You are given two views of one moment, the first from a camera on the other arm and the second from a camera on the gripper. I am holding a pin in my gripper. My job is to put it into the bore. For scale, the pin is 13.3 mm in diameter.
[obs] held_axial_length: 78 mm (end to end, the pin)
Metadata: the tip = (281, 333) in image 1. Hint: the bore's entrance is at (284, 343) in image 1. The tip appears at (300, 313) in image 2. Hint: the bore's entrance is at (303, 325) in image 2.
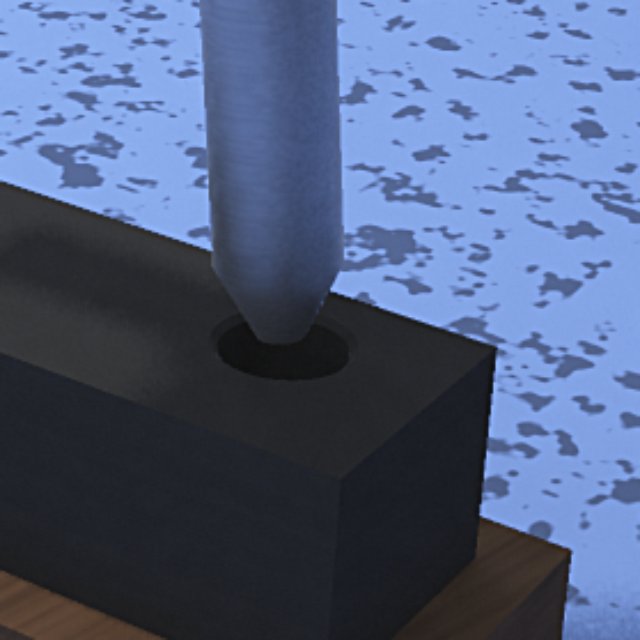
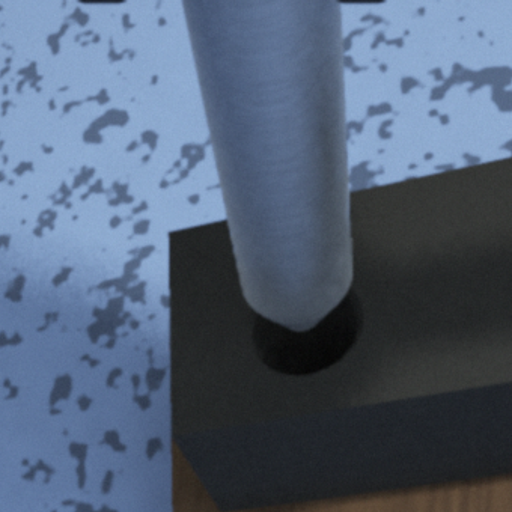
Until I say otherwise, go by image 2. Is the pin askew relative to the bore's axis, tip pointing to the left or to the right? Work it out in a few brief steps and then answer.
Tip at (300, 313)
30 mm back along its center line: (279, 140)
If it were straight, that would be at (246, 147)
The difference has a component of 33.1 px to the right
At about 10.21 px/mm, that's 33.1 / 10.21 = 3.2 mm
Its top leans asin(3.2 / 30) = 6° that way, so its tip points to the left
Answer: Left

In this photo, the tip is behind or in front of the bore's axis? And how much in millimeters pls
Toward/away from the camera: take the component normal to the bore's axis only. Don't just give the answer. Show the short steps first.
Image 2: tip at (300, 313), bore at (303, 325)
Image 1: tip at (281, 333), bore at (284, 343)
Let g be the gap along the axis, d the offset away from image 2's camera, and s the offset to the right in image 2
s ≈ 0.1 mm
In image 2 it looks 1.5 mm out along the axis: 0.57 g + 0.82 d = 1.5
In image 1 it looks 1.0 mm out along the axis: 0.88 g - 0.46 d + 0.15 s = 1.0
Solving: g = 1.5 mm, d = 0.8 mm
Answer: Behind, 0.8 mm

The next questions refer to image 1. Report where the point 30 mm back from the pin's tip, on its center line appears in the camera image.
(270, 54)

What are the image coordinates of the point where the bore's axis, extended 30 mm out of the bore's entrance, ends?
(302, 72)

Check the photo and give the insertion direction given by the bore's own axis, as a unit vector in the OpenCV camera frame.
[-0.06, 0.91, 0.41]

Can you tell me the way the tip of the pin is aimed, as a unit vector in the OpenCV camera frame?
[0.04, 0.93, 0.36]

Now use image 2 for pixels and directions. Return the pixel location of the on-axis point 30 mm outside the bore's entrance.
(250, 164)

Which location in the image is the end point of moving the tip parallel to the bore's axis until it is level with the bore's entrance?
(303, 320)

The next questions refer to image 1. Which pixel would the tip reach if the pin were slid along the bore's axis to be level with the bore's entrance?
(280, 346)

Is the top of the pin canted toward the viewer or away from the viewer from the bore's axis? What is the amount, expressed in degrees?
Away, 3 degrees
